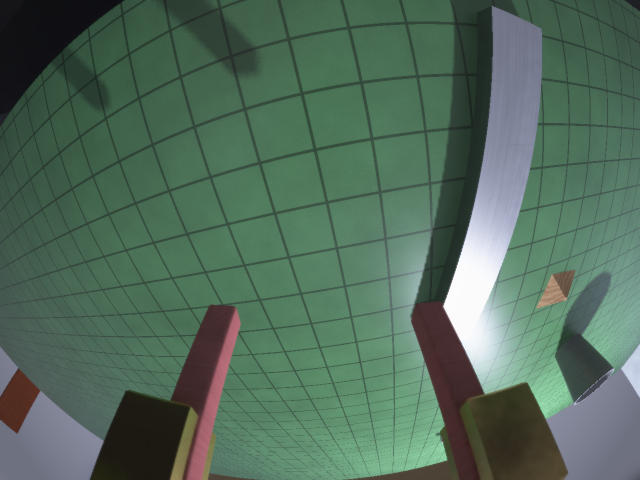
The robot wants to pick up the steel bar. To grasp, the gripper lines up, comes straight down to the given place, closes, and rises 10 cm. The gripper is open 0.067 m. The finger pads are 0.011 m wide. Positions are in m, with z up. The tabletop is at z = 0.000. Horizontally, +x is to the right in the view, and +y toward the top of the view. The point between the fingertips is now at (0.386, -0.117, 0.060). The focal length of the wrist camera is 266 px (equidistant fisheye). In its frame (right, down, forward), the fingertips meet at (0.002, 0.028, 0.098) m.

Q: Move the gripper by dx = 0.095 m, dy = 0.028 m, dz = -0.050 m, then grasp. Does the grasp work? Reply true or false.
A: true
